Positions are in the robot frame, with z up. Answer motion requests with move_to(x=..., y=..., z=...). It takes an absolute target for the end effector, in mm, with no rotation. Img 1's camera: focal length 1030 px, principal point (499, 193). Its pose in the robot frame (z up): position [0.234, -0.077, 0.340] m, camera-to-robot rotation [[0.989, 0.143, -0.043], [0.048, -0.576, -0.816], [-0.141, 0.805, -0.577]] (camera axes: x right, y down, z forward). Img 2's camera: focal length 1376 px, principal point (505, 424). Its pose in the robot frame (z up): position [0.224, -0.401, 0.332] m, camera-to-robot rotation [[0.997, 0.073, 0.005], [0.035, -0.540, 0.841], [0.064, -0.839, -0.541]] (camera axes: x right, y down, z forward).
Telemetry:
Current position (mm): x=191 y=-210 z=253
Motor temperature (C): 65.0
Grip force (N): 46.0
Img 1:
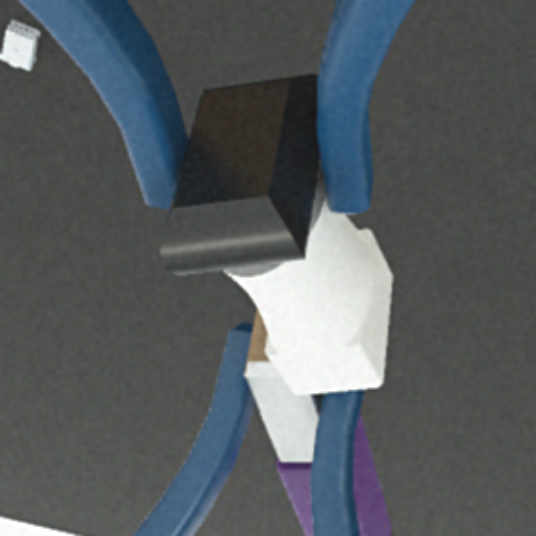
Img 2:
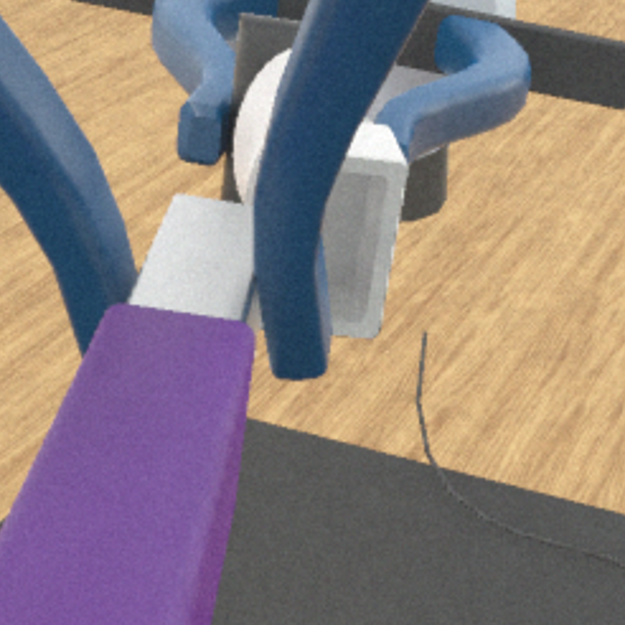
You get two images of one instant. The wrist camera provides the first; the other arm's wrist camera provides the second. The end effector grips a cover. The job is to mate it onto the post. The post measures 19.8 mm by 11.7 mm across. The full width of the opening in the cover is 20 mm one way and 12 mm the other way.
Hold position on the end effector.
move_to(x=191, y=-210, z=253)
